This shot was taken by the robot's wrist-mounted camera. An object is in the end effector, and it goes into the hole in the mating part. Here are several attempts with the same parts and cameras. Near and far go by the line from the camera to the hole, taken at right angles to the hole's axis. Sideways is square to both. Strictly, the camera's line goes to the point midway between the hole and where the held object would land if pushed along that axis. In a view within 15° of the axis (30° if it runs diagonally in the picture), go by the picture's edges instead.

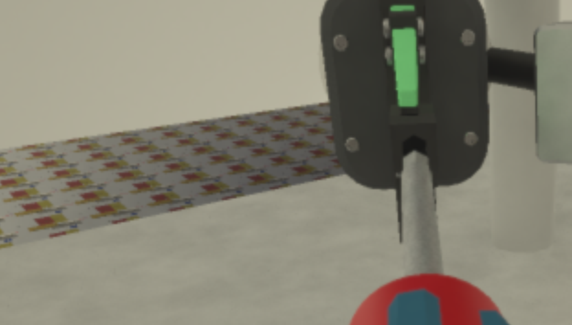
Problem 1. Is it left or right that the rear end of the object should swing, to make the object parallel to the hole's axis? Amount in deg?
0.0°
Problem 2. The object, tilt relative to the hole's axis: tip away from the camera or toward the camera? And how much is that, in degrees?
0.0°
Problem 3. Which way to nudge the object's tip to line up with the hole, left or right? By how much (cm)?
0.00 cm

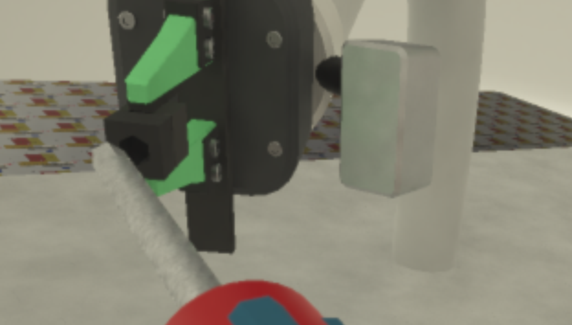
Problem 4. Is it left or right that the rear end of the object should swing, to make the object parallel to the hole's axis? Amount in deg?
28.4° left
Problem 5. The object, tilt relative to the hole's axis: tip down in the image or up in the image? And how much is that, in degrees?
3.5° up
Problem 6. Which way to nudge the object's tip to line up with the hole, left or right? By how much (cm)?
0.11 cm right

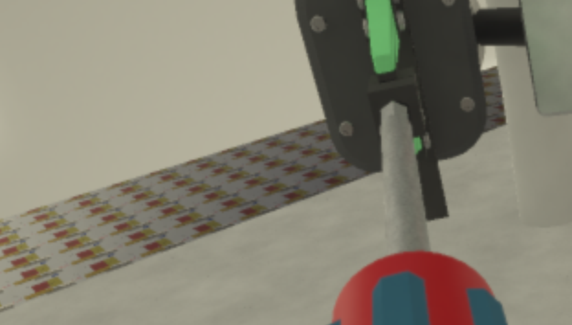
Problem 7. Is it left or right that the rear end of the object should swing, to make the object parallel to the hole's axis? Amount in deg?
2.0° left
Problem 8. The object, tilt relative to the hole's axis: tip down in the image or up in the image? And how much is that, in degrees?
5.3° up
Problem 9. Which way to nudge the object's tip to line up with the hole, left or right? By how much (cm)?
0.05 cm right

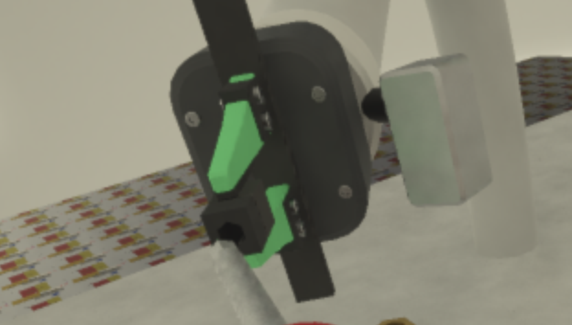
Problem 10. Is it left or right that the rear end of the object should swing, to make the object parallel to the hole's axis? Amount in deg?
11.9° left
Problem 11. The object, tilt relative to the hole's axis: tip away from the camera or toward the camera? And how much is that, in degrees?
18.2° away
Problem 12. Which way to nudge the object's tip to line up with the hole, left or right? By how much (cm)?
0.04 cm left

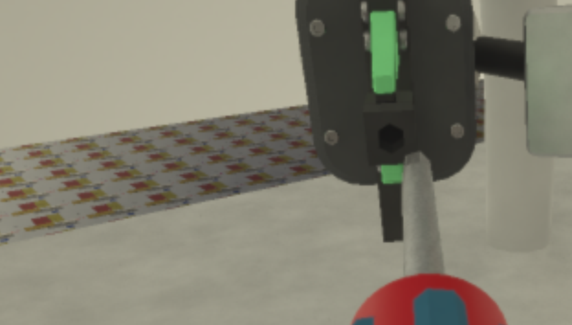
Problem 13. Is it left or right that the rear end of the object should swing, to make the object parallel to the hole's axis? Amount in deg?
0.0°
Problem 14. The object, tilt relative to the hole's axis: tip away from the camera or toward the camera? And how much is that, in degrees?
0.0°
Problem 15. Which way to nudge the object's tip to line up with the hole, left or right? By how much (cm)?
0.61 cm left

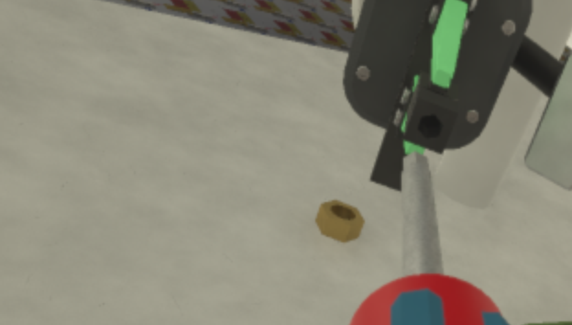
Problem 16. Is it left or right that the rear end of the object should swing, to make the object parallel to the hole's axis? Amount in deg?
3.2° left
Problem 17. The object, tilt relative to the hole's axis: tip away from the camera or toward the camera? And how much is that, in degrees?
7.8° away
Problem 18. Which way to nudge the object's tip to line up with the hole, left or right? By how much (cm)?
0.28 cm right

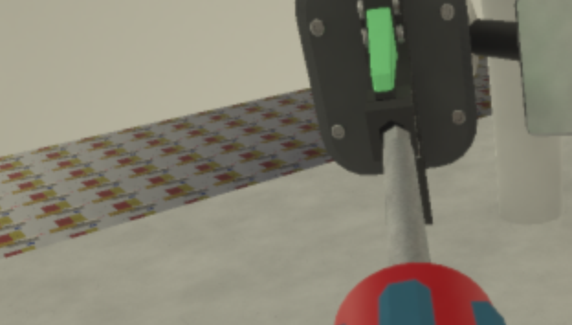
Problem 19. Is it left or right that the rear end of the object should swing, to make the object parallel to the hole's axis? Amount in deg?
1.7° left
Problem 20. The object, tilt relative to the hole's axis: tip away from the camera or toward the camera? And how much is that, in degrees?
0.8° toward
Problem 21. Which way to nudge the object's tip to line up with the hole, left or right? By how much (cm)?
0.11 cm left

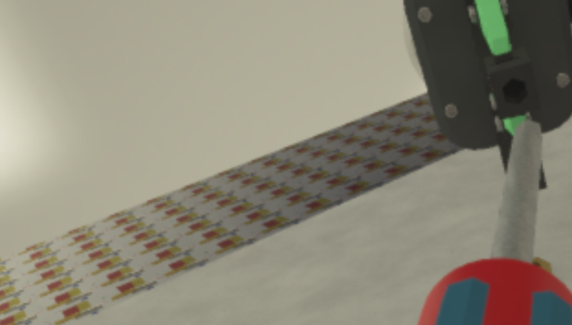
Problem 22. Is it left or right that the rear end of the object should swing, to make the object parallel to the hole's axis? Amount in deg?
8.2° right
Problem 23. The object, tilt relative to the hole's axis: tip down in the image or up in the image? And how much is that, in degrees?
2.4° up
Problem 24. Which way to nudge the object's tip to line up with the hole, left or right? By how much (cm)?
0.09 cm left
